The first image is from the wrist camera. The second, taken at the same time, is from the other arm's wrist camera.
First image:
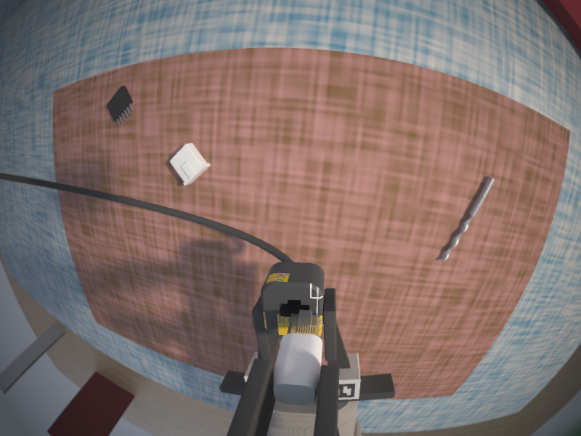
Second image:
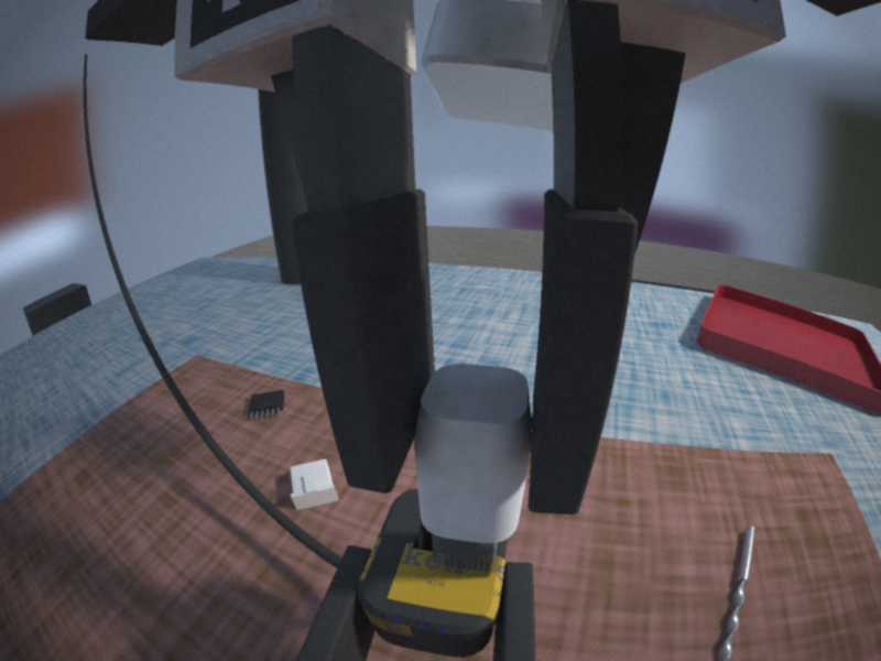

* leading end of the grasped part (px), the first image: (306, 320)
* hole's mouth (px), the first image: (294, 310)
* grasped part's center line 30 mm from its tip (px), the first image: (296, 379)
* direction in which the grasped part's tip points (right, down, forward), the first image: [0.14, -0.30, 0.94]
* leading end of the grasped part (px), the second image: (469, 555)
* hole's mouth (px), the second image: (447, 538)
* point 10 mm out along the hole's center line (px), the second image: (446, 508)
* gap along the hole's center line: 1 mm
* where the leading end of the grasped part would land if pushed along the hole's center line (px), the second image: (469, 558)
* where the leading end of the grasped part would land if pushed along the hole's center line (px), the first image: (306, 318)

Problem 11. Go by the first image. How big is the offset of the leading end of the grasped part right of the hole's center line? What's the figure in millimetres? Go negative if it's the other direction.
5

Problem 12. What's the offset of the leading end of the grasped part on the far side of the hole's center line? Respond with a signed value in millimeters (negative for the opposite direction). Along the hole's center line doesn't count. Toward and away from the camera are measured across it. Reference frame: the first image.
3

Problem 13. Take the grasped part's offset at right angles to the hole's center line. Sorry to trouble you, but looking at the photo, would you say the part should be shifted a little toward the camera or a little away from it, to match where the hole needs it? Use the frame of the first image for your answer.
toward

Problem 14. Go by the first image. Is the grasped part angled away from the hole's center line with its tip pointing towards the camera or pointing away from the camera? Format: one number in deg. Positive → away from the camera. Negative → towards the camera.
1

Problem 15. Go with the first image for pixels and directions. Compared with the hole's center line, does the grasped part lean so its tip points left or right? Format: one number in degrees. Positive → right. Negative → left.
-1

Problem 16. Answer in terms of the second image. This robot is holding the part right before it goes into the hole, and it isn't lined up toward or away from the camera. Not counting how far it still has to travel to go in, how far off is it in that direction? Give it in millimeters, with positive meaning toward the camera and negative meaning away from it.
+5 mm
